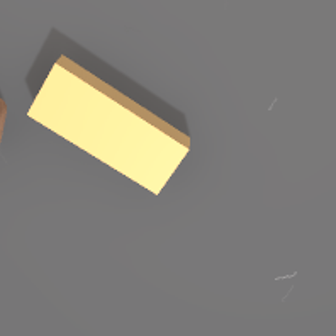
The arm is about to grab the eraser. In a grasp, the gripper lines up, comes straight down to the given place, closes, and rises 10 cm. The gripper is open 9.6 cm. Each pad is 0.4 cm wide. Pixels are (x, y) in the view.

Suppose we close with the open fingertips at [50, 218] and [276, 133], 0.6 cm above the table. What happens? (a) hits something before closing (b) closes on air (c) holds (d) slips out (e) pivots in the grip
d
